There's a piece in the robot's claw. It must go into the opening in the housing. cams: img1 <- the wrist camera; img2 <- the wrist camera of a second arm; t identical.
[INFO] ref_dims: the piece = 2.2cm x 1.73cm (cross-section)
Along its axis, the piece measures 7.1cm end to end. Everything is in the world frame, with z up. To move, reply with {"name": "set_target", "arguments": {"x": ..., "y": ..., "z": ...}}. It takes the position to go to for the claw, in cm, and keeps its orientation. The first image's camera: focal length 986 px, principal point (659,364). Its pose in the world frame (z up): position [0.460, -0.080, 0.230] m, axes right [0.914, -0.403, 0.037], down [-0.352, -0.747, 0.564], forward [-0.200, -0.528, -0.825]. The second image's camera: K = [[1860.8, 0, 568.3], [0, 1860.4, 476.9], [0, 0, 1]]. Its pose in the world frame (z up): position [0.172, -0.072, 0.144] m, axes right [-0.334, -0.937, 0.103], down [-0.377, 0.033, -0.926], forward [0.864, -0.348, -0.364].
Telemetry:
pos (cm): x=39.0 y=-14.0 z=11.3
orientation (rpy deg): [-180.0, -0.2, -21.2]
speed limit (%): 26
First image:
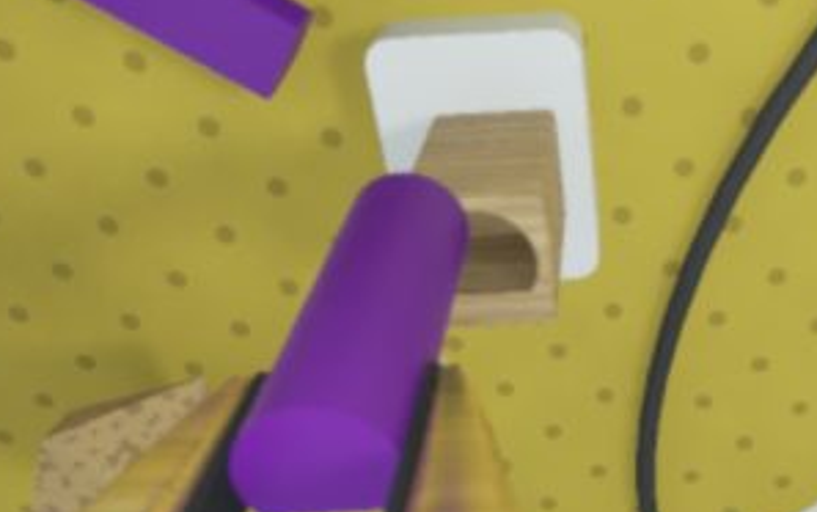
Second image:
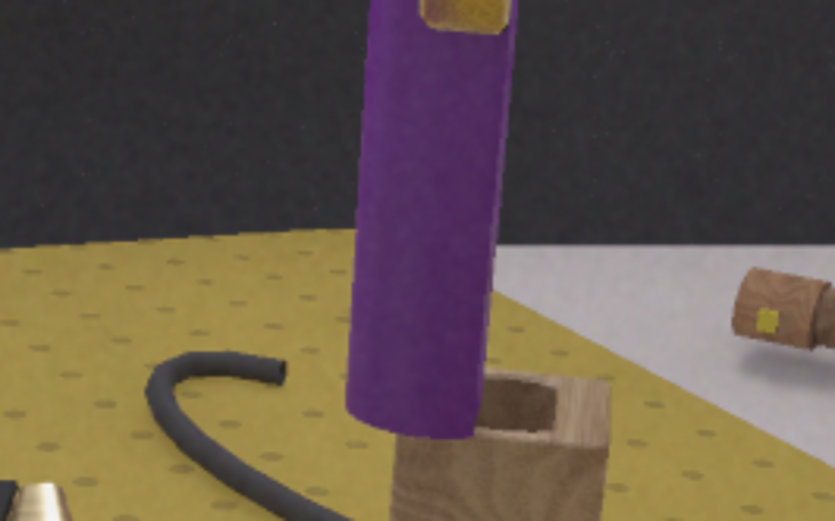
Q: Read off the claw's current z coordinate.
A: 11.3
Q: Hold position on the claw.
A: {"name": "set_target", "arguments": {"x": 39.0, "y": -14.0, "z": 11.3}}
